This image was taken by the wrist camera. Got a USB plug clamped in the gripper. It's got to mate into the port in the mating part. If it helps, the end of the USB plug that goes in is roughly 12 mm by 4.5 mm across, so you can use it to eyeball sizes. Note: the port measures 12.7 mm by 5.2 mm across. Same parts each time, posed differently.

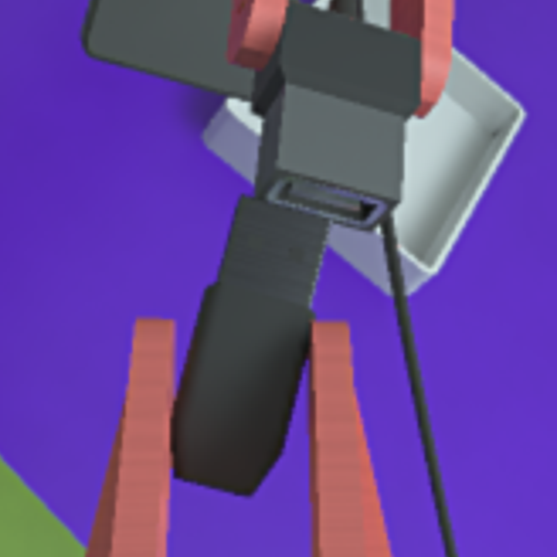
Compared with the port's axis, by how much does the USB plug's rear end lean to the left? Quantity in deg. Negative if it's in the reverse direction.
8
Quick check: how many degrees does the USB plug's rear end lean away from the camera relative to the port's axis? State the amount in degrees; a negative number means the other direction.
12
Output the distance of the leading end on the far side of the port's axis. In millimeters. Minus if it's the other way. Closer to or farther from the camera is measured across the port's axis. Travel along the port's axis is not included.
-1.8
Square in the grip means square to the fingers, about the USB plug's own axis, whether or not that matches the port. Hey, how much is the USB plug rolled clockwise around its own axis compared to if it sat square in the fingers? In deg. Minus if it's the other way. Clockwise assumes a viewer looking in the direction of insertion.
7
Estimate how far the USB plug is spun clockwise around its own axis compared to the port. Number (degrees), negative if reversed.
-9
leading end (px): (284, 210)
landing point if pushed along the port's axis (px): (286, 191)

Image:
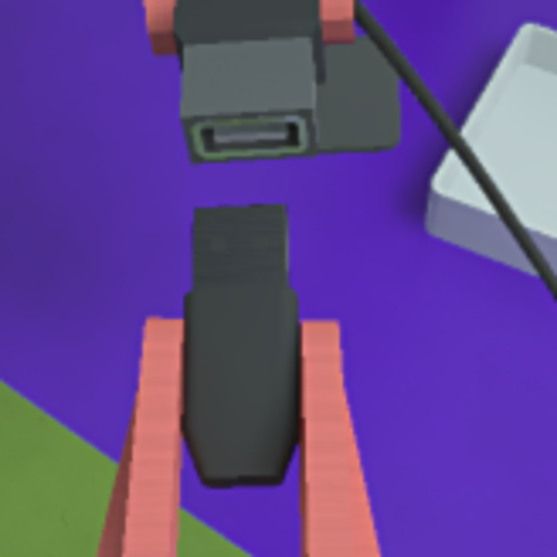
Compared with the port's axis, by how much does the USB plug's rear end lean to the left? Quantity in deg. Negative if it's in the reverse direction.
-1
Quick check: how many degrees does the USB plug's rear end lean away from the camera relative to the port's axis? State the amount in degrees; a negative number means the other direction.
8
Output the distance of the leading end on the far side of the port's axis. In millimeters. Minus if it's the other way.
5.1
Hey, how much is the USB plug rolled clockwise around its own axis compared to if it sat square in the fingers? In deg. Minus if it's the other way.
-6
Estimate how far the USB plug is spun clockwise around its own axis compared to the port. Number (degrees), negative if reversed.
1
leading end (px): (241, 212)
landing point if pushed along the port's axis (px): (241, 162)

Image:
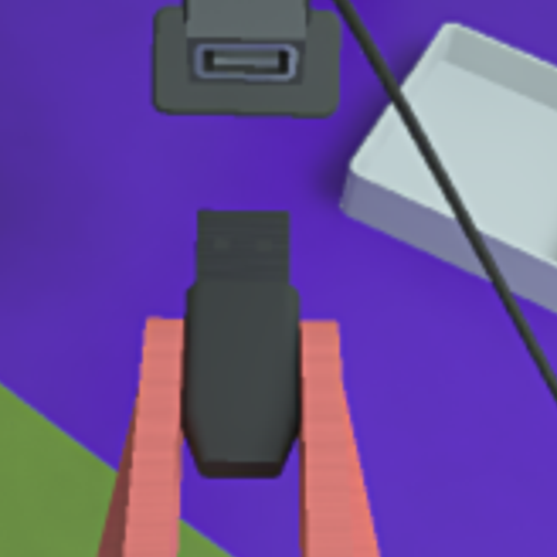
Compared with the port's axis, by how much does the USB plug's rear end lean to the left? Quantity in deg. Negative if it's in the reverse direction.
0
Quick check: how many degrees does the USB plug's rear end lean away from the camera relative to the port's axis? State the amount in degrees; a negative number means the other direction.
0
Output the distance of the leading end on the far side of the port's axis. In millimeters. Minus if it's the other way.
0.0
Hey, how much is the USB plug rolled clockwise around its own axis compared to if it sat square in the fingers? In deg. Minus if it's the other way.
0
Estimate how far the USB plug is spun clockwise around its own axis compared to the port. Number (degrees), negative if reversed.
0
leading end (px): (243, 219)
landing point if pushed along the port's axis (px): (245, 61)
